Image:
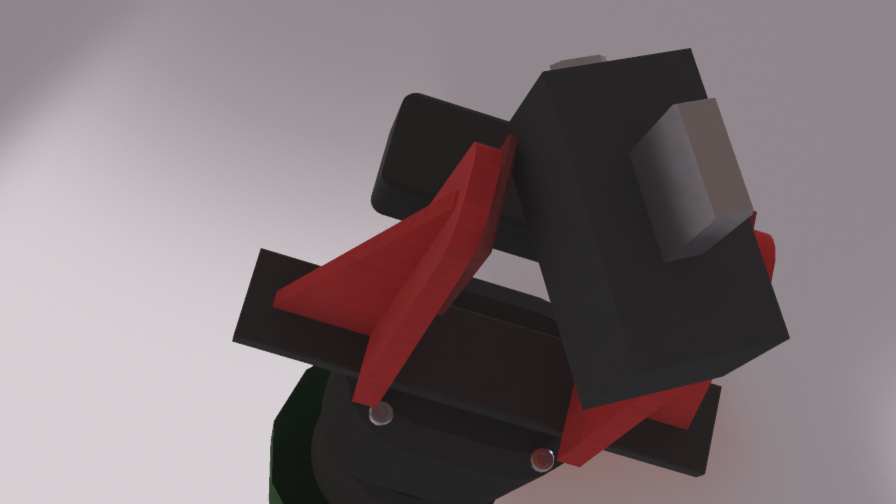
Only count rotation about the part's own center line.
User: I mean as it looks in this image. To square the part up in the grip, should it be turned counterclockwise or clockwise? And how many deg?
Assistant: Clockwise, 30°
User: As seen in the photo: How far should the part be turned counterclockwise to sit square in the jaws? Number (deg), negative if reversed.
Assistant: -30
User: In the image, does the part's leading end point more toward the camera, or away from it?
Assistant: Toward
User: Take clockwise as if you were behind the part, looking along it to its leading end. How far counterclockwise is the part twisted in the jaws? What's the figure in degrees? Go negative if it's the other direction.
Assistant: -30
